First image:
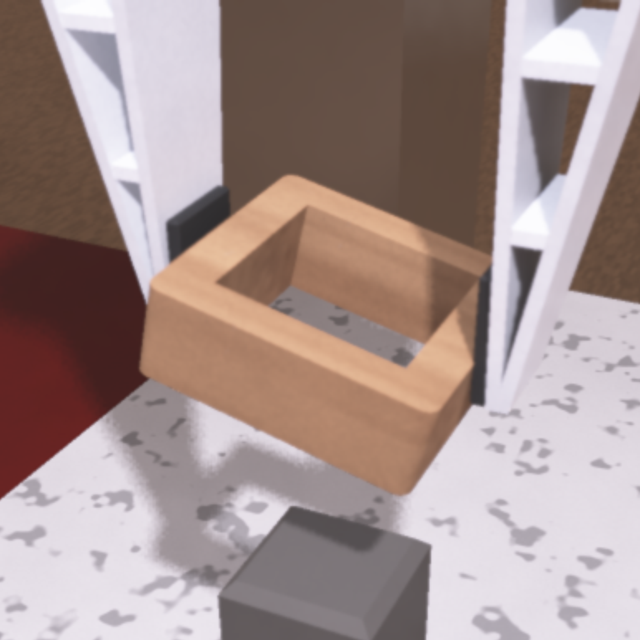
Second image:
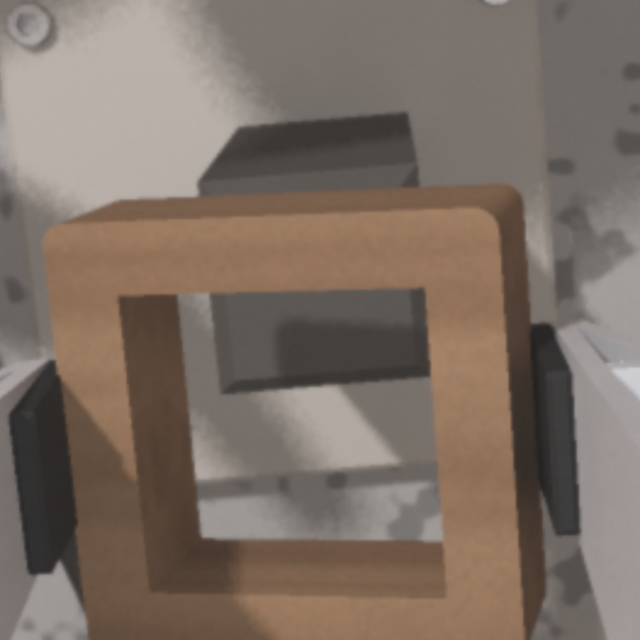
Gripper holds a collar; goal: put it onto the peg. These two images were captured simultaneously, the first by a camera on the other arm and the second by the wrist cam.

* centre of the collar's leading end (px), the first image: [331, 362]
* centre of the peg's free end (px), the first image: [326, 558]
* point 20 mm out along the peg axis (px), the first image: [326, 444]
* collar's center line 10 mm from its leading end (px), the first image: [347, 300]
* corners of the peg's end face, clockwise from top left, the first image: [295, 505], [414, 538], [362, 619], [235, 580]
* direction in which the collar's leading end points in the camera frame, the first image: [-0.17, 0.72, 0.67]
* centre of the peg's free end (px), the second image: [317, 284]
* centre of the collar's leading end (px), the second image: [324, 402]
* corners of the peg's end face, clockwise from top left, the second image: [215, 201], [400, 185], [416, 365], [235, 380]
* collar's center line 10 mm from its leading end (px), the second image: [292, 435]
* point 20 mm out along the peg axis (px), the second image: [309, 327]
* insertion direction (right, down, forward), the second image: [-0.01, -0.20, 0.98]
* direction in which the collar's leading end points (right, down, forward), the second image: [0.23, -0.20, 0.95]
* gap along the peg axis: 30.0 mm
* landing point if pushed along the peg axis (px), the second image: [332, 325]
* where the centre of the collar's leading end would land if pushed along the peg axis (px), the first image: [332, 538]
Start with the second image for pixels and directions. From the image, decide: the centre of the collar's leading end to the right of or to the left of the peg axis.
right
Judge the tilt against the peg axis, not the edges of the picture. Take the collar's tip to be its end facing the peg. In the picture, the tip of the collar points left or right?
right
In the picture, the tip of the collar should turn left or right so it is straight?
left
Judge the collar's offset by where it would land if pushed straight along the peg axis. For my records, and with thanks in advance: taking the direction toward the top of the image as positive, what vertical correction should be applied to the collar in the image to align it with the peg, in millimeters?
+4.6 mm
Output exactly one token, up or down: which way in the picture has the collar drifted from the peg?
down
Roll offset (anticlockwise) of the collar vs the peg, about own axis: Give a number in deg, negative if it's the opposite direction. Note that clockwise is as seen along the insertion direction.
-0.6
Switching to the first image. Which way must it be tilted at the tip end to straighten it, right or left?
right
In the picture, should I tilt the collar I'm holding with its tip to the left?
No
